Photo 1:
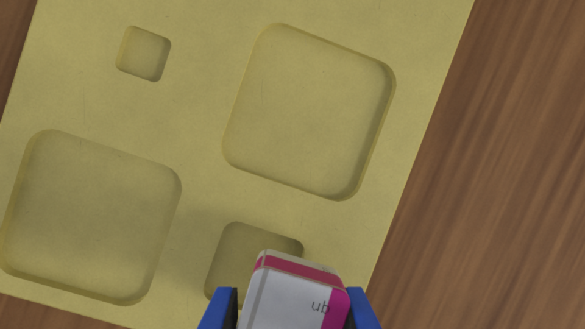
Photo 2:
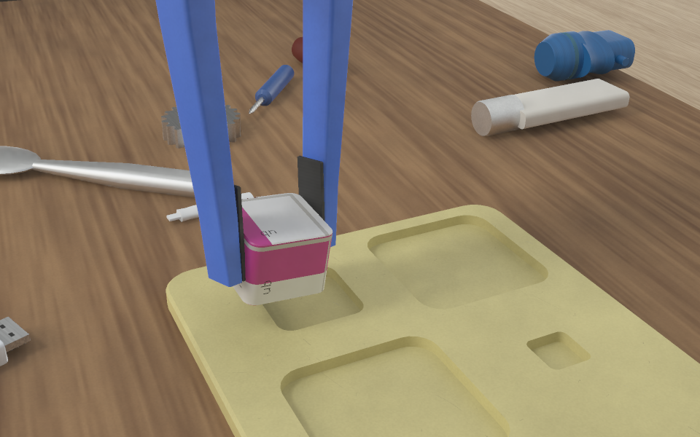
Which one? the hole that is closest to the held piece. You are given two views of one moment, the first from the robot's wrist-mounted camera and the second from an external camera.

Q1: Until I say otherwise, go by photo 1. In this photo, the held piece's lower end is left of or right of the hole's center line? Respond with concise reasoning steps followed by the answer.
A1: Leading end at (289, 298), hole at (254, 270)
Gap along the axis ≈ 11.8 mm
Pushed straight in, it lands at (286, 284)
Its miss has a component of 30.5 px right
Scale that way ≈ 2.65 px/mm
Offset = 30.5 / 2.65 = 11.5 mm
Answer: Right
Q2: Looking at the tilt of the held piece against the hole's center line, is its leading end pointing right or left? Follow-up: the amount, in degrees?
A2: Right, 5°
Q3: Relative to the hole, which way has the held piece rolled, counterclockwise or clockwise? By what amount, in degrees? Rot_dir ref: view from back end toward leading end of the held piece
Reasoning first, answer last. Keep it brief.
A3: Across its leading end, its midline runs from (248, 286) to (330, 310)
Matched to the hole, that would run from (249, 284) to (329, 312)
So it's rolled about 3° counterclockwise
Answer: Counterclockwise, 3°
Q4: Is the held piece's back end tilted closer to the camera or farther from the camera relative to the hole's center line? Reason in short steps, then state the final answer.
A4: If it were straight, the held piece would be seen about 26° from end-on
It's seen about 21° from end-on
Its back end leans 26 - 21 = 5° closer to the camera, so its leading end points farther from the camera
Answer: Closer
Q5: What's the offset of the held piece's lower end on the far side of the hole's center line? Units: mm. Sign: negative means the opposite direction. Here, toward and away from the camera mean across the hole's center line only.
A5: 6.9
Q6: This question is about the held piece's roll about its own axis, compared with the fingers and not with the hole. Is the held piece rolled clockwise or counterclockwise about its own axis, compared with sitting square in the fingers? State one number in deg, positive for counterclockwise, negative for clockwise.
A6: -17
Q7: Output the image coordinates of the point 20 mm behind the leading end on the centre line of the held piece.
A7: (289, 323)
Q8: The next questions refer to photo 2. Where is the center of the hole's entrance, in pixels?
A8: (307, 296)
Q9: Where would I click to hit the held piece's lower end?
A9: (270, 275)
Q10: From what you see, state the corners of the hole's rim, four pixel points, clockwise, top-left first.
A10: (248, 284), (329, 264), (369, 309), (282, 333)
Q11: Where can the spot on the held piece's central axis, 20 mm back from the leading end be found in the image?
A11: (275, 225)
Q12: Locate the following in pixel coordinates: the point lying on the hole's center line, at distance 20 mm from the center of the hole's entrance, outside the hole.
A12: (307, 248)
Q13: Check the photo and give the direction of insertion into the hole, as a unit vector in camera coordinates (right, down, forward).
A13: [-0.02, 0.87, 0.49]
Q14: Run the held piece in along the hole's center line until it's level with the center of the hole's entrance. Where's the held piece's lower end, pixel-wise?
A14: (271, 304)
